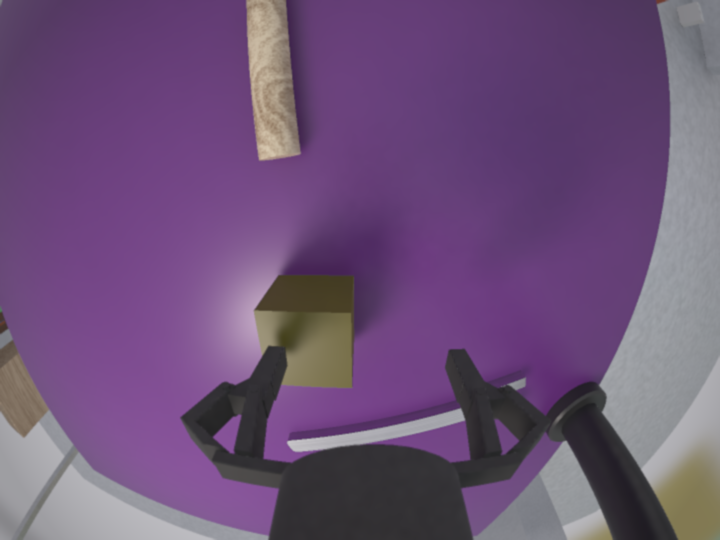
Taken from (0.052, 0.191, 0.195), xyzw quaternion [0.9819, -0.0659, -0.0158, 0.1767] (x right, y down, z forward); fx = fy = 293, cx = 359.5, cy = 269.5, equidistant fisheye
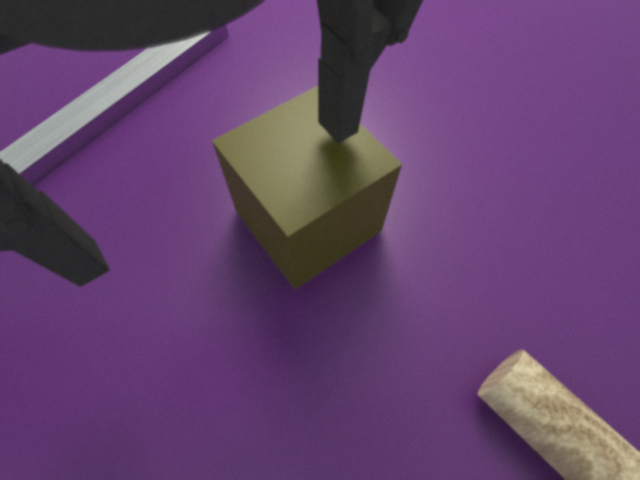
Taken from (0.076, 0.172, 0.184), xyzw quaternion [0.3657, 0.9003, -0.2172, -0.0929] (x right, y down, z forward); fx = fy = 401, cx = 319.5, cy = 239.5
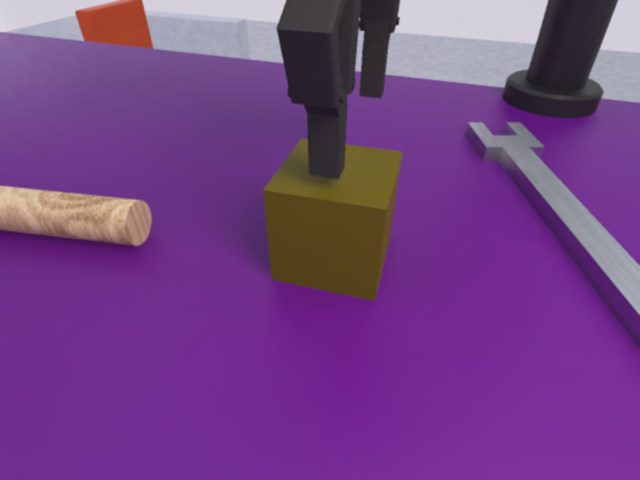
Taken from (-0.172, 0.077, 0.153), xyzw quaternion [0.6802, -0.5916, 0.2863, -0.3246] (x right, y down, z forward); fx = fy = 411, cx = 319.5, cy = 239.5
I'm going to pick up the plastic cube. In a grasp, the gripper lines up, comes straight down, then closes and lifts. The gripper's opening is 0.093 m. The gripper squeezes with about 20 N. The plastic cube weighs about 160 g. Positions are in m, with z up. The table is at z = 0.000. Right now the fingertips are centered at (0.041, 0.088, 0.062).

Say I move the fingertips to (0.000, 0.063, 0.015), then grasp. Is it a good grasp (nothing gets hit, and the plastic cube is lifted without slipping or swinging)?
Yes.

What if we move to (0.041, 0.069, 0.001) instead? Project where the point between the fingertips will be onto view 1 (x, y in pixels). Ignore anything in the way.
(369, 330)

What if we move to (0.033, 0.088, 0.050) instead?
(353, 349)
